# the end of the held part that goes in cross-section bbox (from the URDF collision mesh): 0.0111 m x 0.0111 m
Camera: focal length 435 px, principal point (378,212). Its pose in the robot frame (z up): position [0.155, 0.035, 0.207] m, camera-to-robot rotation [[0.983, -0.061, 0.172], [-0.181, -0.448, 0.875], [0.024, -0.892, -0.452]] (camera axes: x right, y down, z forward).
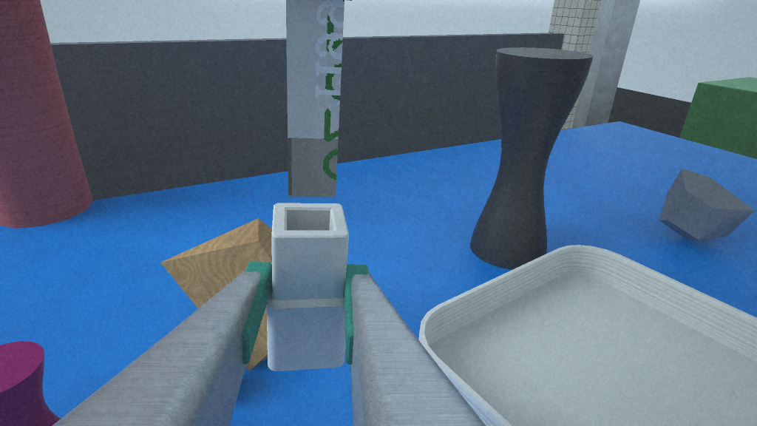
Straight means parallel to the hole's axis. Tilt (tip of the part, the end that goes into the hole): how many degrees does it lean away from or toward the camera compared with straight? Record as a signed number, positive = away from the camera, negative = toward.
2°

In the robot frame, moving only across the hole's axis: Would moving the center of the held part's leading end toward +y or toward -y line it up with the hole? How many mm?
+y, 1.7 mm

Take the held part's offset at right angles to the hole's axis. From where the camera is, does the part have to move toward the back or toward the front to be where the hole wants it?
back

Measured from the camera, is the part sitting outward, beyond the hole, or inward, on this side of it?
Inward

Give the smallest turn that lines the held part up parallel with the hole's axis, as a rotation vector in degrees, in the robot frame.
[-2, 1, 0]

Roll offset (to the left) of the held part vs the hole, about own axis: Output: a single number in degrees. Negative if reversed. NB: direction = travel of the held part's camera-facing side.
0

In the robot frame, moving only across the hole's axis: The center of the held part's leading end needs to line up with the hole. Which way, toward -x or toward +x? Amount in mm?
0.0 mm

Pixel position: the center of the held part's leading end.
(311,187)

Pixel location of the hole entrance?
(309,218)

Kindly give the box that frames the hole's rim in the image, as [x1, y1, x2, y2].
[286, 208, 334, 229]

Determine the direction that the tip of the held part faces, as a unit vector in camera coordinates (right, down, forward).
[-0.09, 0.88, 0.48]

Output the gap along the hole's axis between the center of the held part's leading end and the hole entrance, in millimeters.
9.4 mm

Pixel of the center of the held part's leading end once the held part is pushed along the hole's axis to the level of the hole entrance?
(310,221)

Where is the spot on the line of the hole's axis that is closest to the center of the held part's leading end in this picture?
(310,185)
